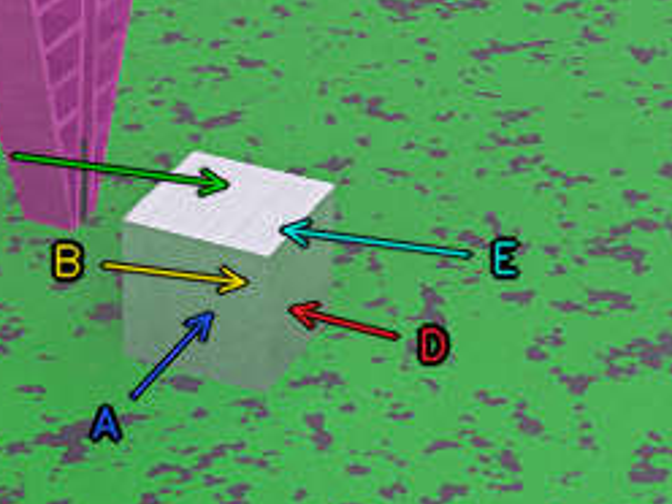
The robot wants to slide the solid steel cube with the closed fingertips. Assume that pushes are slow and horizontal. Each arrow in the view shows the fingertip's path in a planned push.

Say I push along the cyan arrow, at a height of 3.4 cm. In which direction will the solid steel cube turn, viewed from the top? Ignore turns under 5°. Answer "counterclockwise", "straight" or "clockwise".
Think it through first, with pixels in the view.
The push goes from (467, 254) to (284, 230).
In the view, it goes mostly left.
The center of mass is at (229, 270). Projected to the push's height, it's at (229, 222).
The push's line passes through the center of mass.
Pushing left, through the center of mass, slides it with almost no turn.
Answer: straight
